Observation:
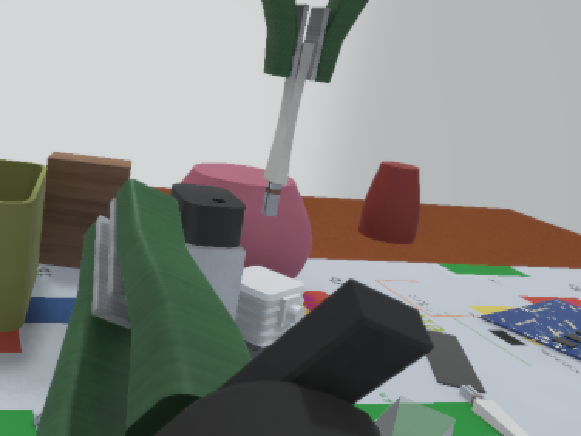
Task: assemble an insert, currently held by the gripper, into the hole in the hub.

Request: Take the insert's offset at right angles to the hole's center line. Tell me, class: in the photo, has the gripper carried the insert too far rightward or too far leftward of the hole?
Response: It has carried it too far rightward.

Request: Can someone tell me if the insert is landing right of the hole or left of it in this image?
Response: It's landing right of it.

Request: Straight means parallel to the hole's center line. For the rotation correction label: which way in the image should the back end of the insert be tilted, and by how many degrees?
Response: Left, 2°

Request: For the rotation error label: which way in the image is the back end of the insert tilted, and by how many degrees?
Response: Right, 2°

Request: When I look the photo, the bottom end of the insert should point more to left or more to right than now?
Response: right

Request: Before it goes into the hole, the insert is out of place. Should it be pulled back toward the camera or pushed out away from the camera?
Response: Pushed out
